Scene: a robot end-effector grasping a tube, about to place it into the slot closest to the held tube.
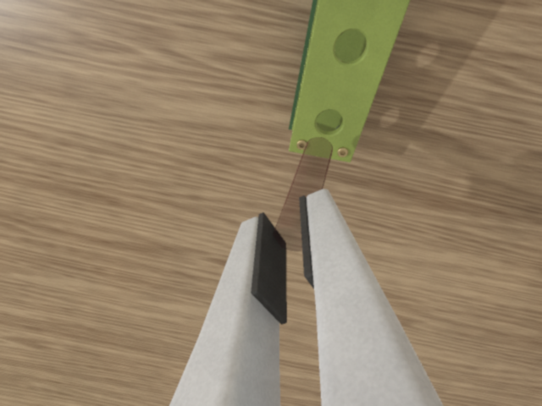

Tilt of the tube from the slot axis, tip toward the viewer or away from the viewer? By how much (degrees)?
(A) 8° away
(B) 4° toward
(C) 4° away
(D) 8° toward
B
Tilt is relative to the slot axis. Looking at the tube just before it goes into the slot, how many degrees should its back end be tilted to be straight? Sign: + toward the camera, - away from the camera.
+4°
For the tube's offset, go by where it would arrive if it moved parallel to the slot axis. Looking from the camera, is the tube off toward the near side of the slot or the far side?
Far side
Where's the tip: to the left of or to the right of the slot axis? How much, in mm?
4.3 mm left
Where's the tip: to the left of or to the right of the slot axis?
left
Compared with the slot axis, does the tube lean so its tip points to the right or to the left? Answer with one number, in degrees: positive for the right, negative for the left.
10
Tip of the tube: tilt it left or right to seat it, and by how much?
Left by 10°
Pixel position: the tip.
(319,147)
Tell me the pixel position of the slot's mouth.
(329,123)
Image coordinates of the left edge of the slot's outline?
(315,124)
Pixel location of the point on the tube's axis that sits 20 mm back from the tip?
(309,178)
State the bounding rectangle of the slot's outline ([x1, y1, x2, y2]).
[315, 110, 343, 135]
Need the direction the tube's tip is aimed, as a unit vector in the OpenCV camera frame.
[0.29, -0.69, 0.66]
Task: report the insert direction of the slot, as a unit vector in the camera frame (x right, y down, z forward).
[0.12, -0.65, 0.75]
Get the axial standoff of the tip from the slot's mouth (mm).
17.1
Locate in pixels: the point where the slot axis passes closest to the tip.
(330,142)
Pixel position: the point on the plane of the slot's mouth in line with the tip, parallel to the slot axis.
(319,128)
